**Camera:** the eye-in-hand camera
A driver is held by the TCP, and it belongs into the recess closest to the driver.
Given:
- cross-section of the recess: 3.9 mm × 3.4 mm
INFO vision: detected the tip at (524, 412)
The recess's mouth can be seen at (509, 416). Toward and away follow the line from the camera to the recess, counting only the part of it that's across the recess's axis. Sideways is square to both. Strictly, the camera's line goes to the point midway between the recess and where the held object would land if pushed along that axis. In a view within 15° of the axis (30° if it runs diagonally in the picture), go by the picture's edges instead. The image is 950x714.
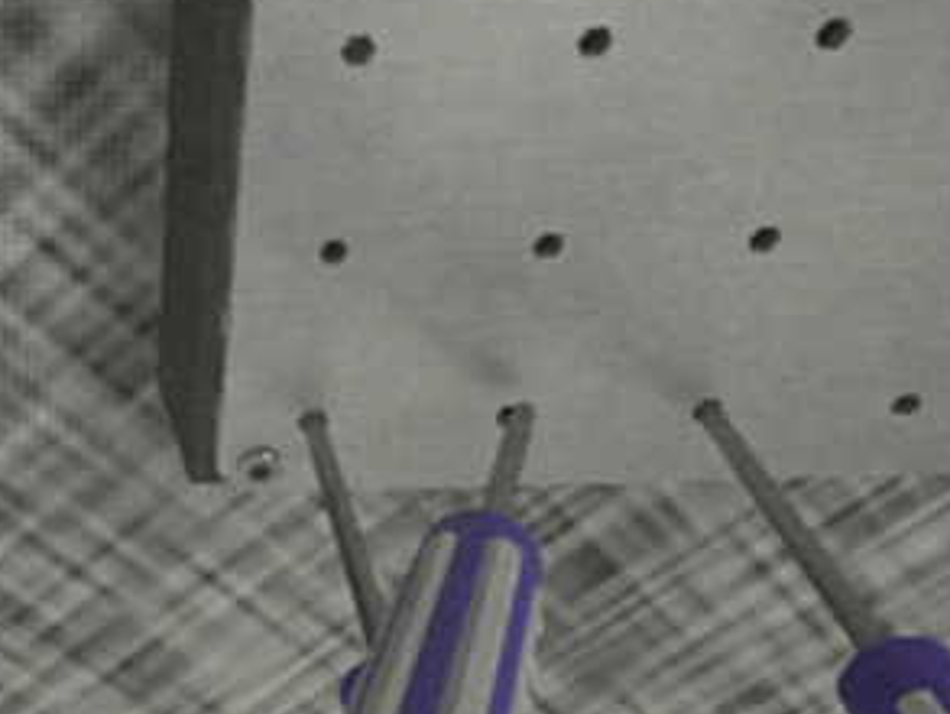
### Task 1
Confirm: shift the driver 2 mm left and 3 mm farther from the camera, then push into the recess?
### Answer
Not yet. Tilt the driver's tail end 12° right and 28° farther from the camera, pivoting on its tip. Turn it 2° counterclockwise, as seen from its tail end. Then make that move, and slide it straight in.
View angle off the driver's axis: 18°
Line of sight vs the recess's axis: 41°
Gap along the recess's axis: 4 mm
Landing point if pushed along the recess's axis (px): (514, 394)
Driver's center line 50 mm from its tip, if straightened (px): (675, 703)
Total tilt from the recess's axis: 30°
